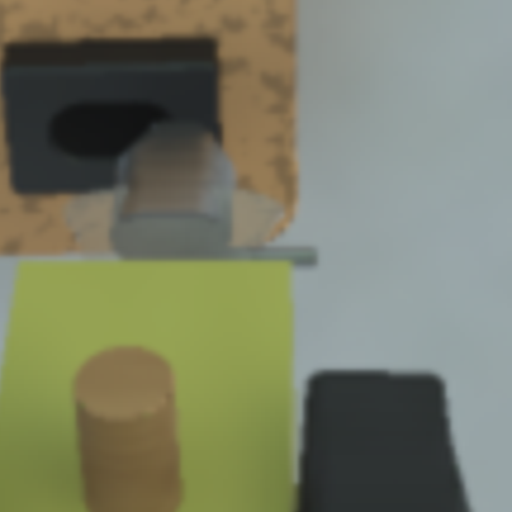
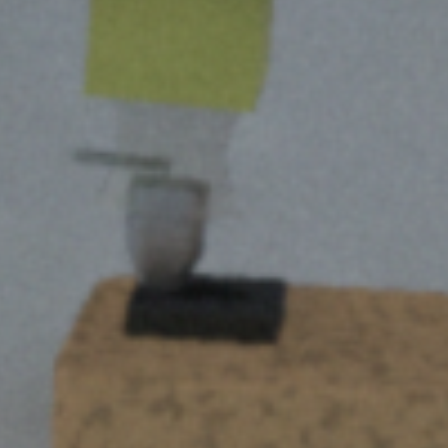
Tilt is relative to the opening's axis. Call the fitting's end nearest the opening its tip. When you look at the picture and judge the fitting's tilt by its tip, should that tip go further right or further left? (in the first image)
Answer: The tip should go further left.
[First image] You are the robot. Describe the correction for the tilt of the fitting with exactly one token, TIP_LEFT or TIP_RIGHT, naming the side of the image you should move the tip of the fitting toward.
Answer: TIP_LEFT
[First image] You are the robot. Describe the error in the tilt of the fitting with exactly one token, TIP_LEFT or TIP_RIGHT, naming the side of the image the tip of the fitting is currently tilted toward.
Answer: TIP_RIGHT
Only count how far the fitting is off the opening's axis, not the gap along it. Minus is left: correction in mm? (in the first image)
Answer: -5.0 mm
